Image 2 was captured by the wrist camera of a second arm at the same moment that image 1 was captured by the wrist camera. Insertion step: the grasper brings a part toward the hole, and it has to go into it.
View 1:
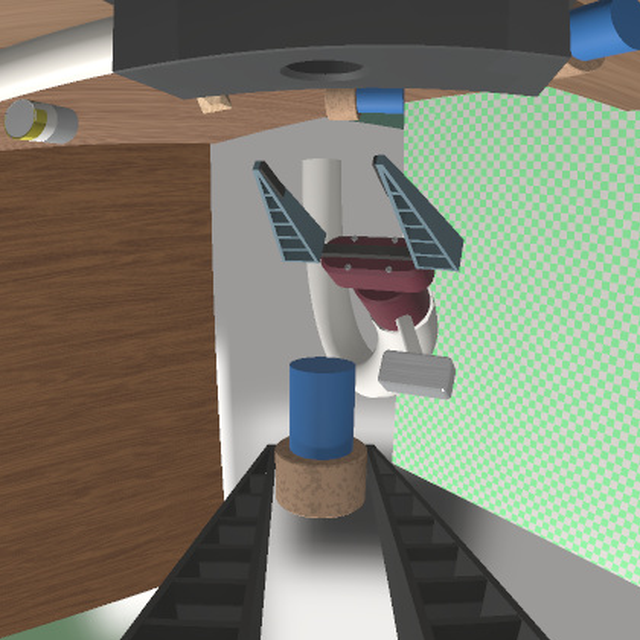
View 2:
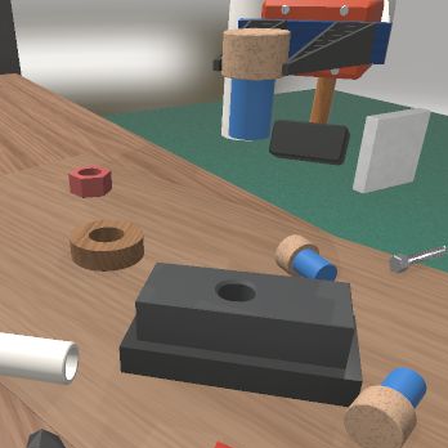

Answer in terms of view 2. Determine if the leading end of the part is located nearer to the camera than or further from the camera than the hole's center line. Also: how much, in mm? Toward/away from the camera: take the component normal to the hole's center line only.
0.7 mm further
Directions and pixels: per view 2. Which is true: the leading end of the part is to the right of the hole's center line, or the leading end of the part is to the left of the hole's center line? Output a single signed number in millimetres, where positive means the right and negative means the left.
0.0
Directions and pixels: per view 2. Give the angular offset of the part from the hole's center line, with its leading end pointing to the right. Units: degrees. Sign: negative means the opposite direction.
0
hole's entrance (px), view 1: (324, 71)
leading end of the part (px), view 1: (322, 364)
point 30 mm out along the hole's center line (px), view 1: (324, 174)
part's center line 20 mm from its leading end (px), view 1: (321, 428)
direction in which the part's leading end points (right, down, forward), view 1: [0.01, -0.92, -0.39]
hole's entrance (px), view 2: (236, 290)
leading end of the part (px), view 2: (249, 134)
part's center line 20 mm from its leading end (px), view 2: (252, 89)
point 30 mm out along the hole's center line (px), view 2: (240, 241)
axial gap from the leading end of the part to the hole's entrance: 84.8 mm
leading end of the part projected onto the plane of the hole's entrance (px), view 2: (236, 289)
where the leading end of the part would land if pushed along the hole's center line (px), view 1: (324, 70)
